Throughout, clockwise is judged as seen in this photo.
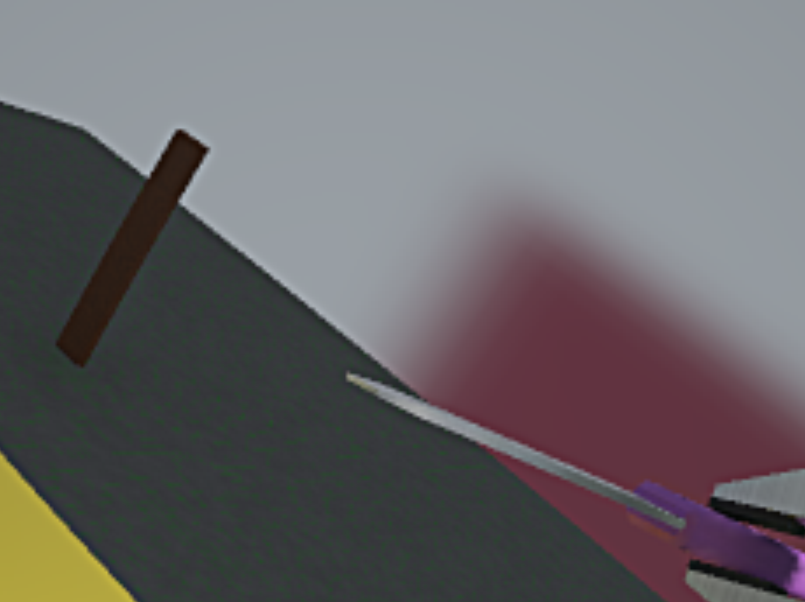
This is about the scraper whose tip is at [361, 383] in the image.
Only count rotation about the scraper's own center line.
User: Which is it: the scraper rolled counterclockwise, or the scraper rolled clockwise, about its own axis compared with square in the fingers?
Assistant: Clockwise
